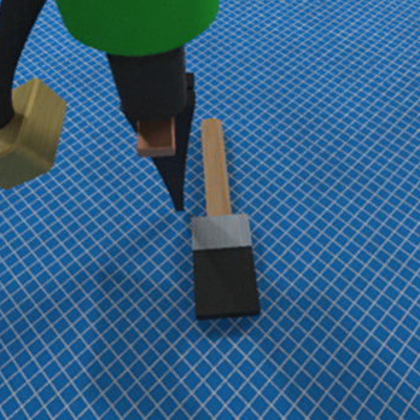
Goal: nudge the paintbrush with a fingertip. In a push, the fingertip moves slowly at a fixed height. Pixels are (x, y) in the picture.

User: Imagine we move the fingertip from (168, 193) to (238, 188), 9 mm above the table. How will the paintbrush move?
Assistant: It slides, and turns clockwise by about 20° (seen from above).
